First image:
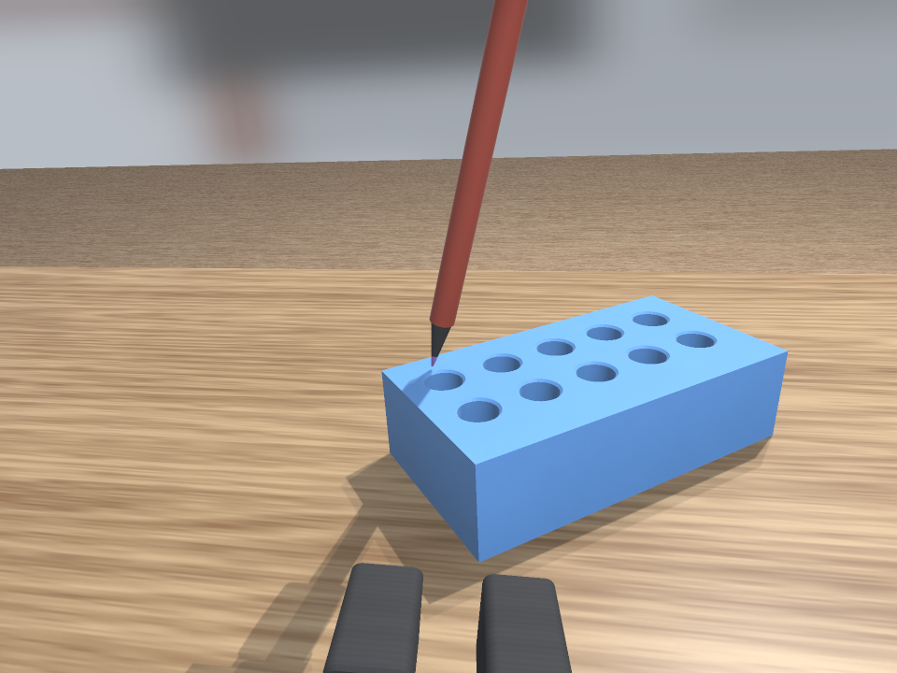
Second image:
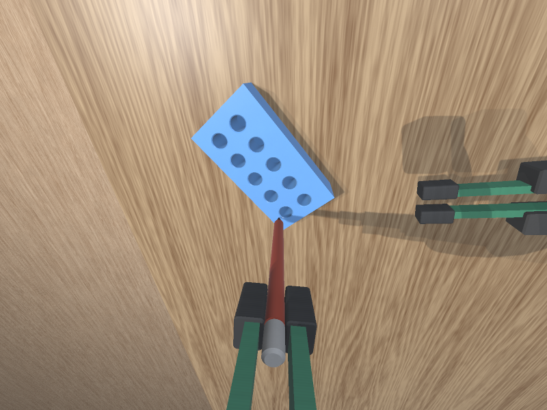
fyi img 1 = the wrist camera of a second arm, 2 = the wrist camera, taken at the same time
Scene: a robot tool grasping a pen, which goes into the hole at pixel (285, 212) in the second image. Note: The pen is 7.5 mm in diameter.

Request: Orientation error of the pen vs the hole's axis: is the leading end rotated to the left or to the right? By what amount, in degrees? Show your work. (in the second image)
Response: Leading end at (279, 217)
50 mm back along its center line: (278, 241)
If it were straight, that would be at (274, 256)
The difference has a component of 2.4 px to the right
At about 1.45 px/mm, that's 2.4 / 1.45 = 1.7 mm
Its back end leans asin(1.7 / 50) = 2° that way, so its leading end points to the left
Answer: Left, 2°
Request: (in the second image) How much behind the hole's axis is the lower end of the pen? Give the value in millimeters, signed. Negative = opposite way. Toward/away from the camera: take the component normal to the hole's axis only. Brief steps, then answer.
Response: The second image: leading end at (279, 217), hole at (285, 212)
The first image: leading end at (432, 365), hole at (443, 379)
Let g be the gap along the axis, d the offset away from the second image's camera, and s the offset to the right in the second image
s ≈ -5.6 mm
In the second image it looks 4.9 mm out along the axis: 0.53 g + 0.85 d + 0.02 s = 4.9
In the first image it looks 4.4 mm out along the axis: 0.88 g + 0.15 d - 0.45 s = 4.4
Solving: g = 1.3 mm, d = 5.1 mm
Answer: +5.1
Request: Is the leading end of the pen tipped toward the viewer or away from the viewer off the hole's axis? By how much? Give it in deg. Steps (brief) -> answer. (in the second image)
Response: If it were straight, the pen would be seen about 34° from end-on
It's seen about 19° from end-on
Its back end leans 34 - 19 = 15° toward the viewer, so its leading end points away from the viewer
Answer: Away, 15°
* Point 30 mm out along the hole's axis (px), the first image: (437, 284)
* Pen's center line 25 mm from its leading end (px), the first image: (447, 293)
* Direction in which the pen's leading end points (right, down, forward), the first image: [-0.19, 0.85, 0.50]
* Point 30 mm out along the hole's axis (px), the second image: (284, 233)
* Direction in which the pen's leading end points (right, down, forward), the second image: [0.04, -0.27, 0.96]
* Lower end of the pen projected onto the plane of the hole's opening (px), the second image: (279, 216)
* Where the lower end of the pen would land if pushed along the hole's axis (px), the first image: (432, 369)
